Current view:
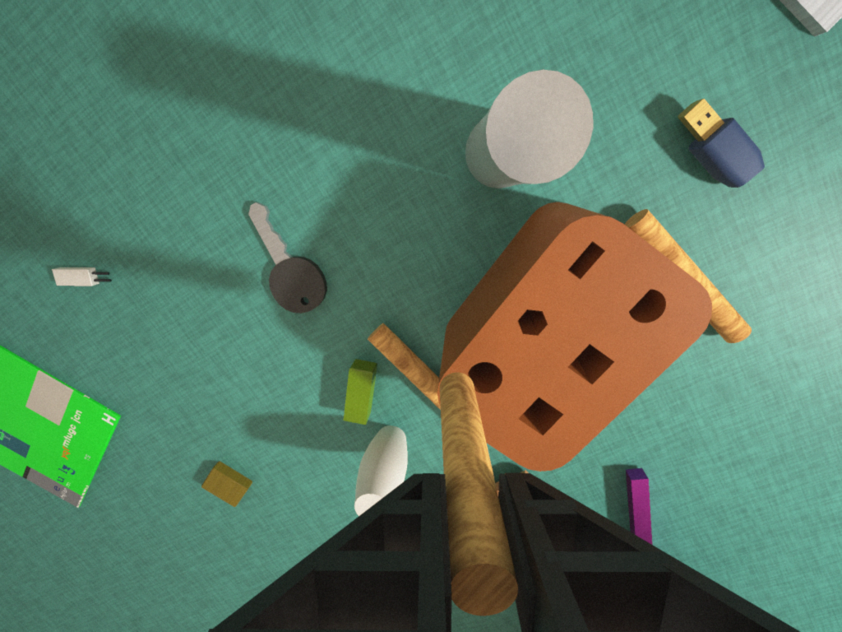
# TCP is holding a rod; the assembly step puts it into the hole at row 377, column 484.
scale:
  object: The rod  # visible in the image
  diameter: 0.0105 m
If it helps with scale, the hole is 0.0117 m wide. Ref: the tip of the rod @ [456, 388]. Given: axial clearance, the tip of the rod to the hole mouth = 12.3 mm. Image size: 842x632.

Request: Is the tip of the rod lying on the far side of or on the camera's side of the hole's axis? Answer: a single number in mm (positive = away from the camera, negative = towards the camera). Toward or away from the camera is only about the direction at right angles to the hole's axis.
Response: -2.9
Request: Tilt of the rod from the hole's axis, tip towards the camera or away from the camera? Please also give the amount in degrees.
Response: Away, 1°
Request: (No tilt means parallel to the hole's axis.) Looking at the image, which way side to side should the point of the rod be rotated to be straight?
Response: Right
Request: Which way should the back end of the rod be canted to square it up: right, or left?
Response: It should be canted left.
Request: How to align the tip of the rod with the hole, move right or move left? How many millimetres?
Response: Right, 9.0 mm
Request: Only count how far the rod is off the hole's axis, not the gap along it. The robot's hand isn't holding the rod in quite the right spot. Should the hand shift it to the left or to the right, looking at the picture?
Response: It should shift it to the right.
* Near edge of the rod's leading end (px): [456, 372]
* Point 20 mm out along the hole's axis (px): [487, 409]
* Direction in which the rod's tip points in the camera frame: [0.02, -0.30, 0.96]
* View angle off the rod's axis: 27°
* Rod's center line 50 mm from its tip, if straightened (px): [450, 511]
